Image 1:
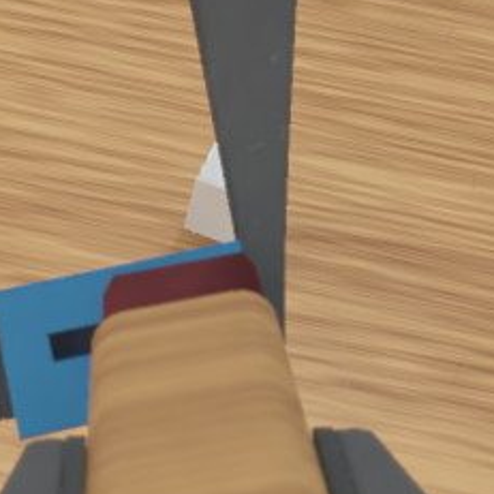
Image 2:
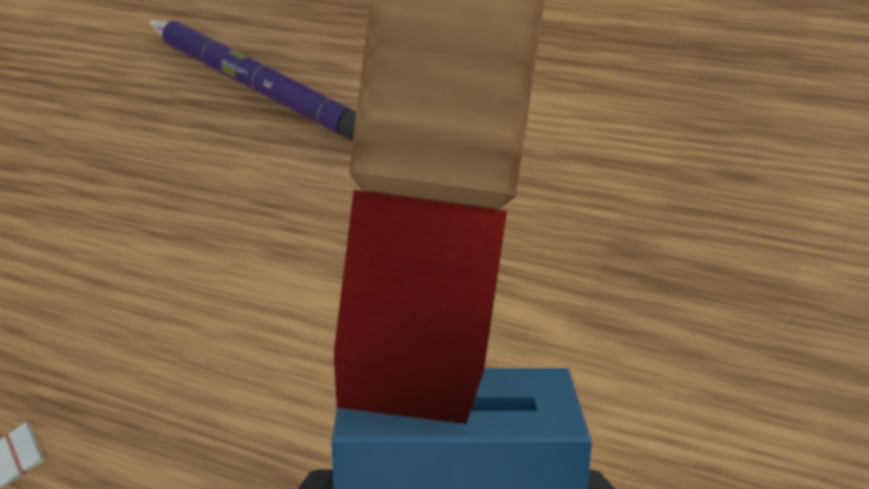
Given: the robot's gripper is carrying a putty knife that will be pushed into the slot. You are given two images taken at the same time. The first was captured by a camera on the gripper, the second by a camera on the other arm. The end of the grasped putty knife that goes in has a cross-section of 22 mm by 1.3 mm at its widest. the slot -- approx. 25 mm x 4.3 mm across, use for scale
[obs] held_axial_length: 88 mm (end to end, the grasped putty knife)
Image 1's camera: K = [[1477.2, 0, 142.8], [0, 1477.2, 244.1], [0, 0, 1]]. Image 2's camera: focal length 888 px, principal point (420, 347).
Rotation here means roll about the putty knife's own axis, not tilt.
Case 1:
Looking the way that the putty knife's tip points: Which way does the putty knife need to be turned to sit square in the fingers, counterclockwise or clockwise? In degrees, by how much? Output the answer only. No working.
9° clockwise
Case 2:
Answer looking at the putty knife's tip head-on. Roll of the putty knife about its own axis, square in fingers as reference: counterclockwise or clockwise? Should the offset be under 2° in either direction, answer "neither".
Clockwise
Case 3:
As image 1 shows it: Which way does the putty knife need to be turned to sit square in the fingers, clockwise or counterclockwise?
Clockwise
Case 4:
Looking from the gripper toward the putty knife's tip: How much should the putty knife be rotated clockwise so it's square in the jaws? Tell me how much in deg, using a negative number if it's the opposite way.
9
